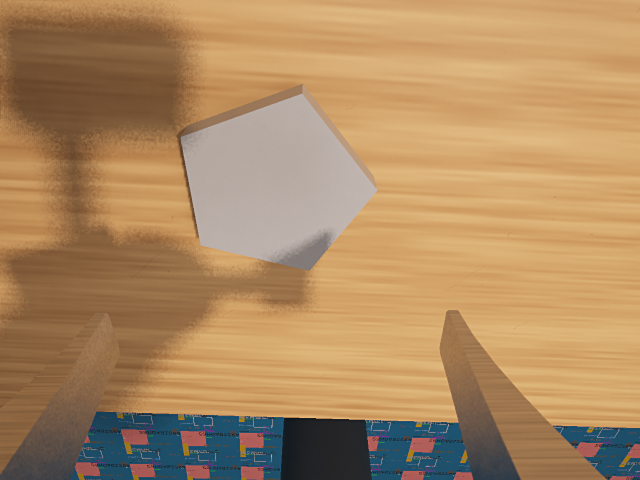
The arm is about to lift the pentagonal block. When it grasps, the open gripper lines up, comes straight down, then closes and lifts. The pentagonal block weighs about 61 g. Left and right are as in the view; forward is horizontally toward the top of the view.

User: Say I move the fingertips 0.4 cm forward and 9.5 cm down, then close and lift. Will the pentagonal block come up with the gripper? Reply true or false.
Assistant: true

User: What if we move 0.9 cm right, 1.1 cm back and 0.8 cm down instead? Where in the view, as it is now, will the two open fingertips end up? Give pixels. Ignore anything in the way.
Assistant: (160, 340) and (459, 337)

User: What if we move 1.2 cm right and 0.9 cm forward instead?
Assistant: (150, 307) and (490, 305)

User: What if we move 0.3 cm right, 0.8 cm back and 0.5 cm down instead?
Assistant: (135, 341) and (443, 338)

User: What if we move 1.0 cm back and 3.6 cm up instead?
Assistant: (70, 476) and (472, 471)

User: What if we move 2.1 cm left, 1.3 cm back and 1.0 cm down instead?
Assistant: (65, 341) and (362, 338)

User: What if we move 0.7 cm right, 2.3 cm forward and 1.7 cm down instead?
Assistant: (139, 230) and (462, 228)

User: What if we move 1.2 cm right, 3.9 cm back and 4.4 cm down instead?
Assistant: (205, 326) and (434, 324)

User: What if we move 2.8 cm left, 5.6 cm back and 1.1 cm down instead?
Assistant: (82, 425) and (337, 423)
